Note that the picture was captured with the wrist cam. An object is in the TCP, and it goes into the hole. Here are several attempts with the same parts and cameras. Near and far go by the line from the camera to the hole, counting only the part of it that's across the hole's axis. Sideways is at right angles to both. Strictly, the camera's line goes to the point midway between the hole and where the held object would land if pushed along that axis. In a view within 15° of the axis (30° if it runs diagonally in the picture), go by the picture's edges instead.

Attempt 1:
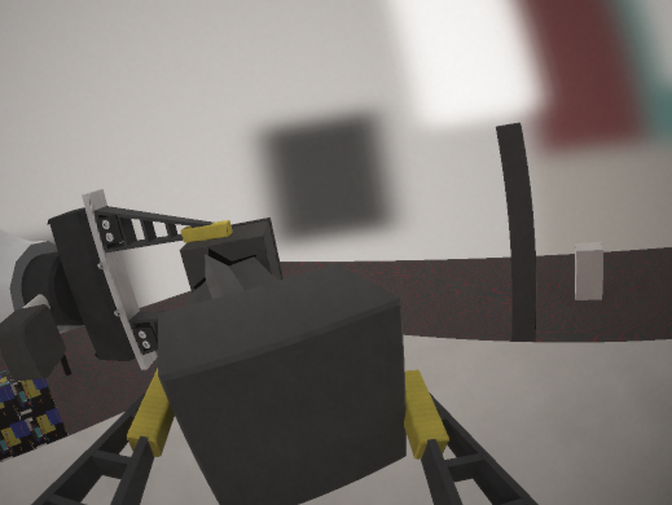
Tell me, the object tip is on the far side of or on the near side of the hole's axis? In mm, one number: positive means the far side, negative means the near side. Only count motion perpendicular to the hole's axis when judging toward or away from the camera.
0.0
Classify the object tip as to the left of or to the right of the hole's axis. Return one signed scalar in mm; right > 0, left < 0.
-0.1
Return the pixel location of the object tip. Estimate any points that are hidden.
[226, 288]
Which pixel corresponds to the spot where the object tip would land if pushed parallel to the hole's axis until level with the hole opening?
[229, 281]

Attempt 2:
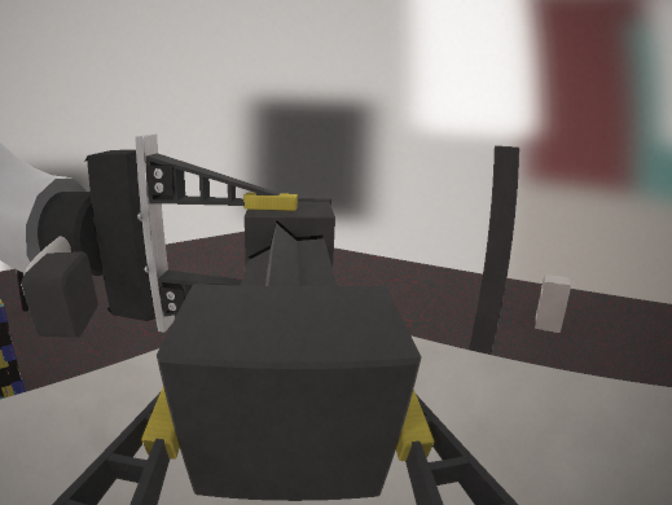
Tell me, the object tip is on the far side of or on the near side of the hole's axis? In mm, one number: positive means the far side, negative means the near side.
0.0
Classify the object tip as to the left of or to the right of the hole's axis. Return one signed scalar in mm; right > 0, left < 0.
0.0
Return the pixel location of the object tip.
[289, 261]
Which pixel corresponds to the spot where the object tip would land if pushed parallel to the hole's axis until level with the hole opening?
[289, 257]

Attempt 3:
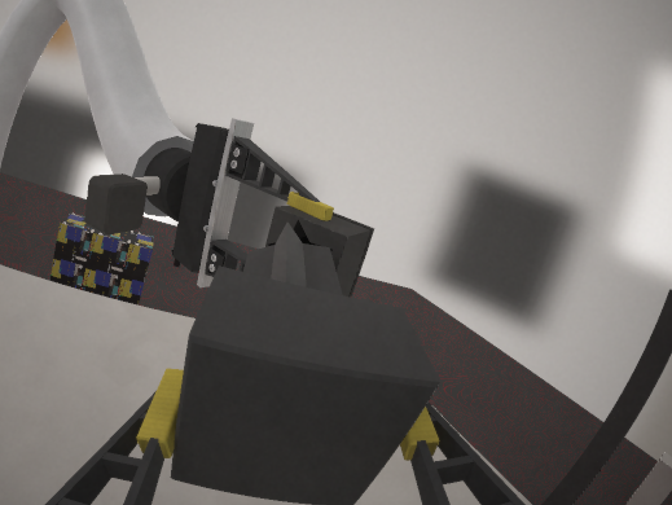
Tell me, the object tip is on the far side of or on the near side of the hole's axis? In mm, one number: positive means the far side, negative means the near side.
-2.7
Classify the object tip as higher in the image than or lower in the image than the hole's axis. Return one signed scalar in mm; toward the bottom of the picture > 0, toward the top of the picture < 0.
-0.1
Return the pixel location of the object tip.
[289, 261]
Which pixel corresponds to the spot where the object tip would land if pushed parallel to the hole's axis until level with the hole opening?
[302, 257]

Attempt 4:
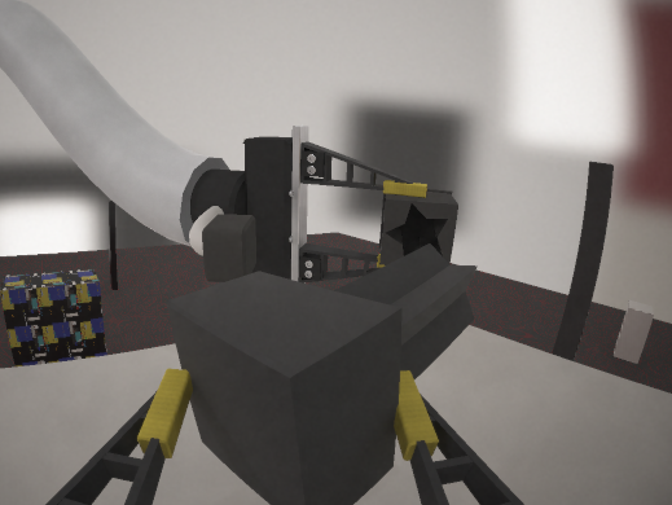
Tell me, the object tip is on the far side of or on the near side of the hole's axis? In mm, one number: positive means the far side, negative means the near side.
5.0
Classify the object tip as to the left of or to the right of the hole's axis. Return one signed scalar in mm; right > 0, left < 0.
5.8
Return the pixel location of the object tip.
[442, 287]
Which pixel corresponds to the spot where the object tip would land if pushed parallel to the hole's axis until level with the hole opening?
[429, 240]

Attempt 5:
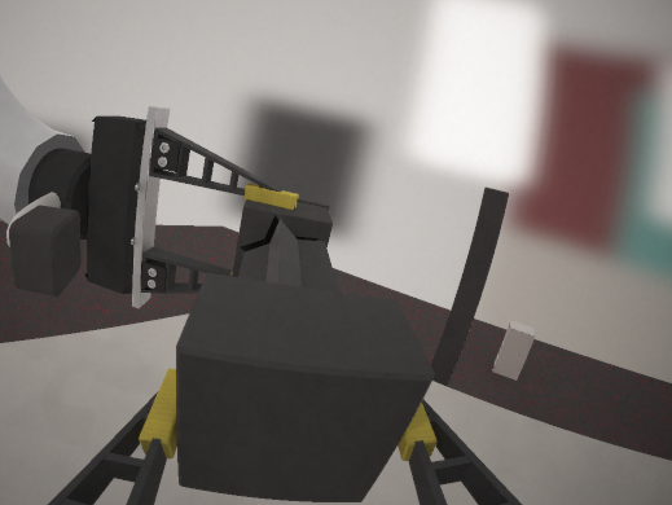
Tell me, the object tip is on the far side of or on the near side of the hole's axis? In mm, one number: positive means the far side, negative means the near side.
-0.1
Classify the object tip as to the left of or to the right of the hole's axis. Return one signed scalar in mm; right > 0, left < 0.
3.3
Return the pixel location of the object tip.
[286, 258]
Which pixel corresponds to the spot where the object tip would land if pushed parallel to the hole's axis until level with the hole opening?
[286, 255]
